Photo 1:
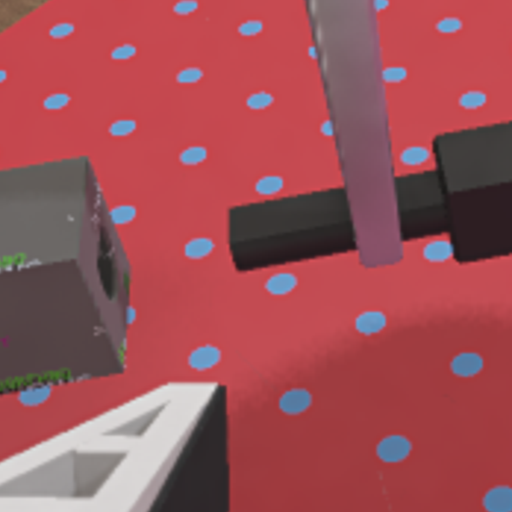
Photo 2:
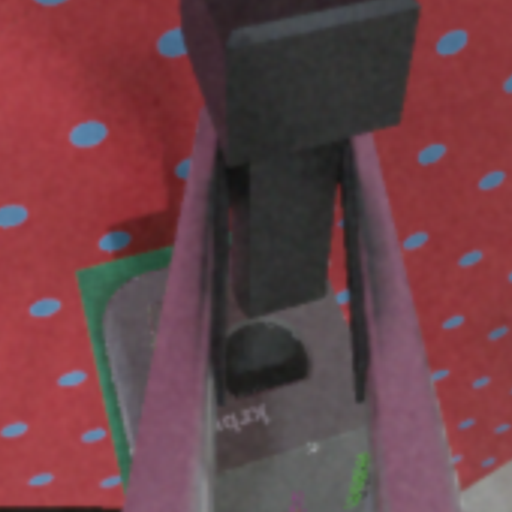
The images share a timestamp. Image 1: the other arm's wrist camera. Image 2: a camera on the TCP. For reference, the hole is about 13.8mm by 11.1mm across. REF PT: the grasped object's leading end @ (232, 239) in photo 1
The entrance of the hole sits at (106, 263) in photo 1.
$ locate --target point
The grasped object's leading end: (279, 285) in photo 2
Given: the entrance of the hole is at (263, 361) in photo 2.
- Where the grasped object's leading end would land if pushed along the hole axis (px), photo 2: (274, 367)
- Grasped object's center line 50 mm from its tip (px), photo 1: (496, 190)
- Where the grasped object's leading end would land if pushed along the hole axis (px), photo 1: (104, 262)
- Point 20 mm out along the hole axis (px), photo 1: (213, 244)
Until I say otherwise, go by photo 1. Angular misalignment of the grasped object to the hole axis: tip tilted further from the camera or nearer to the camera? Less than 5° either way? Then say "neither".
neither
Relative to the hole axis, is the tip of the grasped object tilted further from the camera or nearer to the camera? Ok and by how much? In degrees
Nearer, 1°
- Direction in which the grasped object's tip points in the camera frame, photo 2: [-0.02, 0.66, 0.75]
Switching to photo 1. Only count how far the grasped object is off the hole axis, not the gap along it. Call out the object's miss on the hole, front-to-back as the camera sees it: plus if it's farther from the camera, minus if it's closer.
-1.9 mm
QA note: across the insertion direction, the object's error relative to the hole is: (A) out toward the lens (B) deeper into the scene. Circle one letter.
A
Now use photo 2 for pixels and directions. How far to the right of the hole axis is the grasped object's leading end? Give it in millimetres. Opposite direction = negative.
1.7
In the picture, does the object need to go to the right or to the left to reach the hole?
It needs to go to the left.
